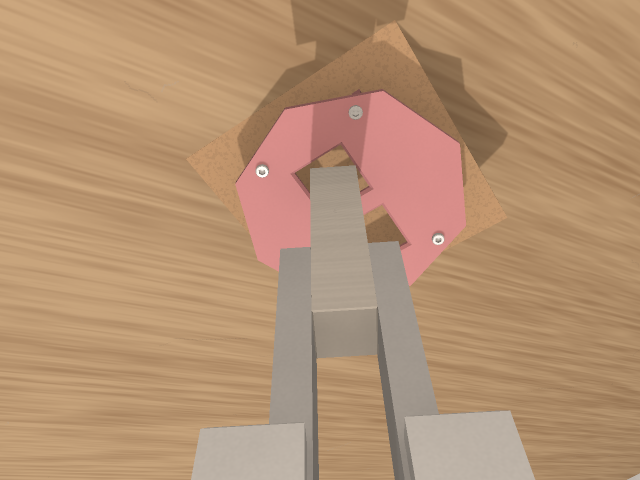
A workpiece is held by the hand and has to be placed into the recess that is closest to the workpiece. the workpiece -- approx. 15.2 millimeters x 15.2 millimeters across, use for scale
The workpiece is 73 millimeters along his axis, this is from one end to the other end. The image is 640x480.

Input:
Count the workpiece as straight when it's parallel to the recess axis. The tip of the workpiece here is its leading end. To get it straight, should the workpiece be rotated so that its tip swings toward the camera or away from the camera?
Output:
Away from the camera
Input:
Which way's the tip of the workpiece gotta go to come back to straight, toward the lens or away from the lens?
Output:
Away
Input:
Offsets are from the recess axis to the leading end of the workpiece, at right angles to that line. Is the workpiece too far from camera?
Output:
Yes
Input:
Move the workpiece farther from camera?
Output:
No
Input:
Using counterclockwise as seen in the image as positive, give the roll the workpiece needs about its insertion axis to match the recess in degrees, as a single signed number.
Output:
30
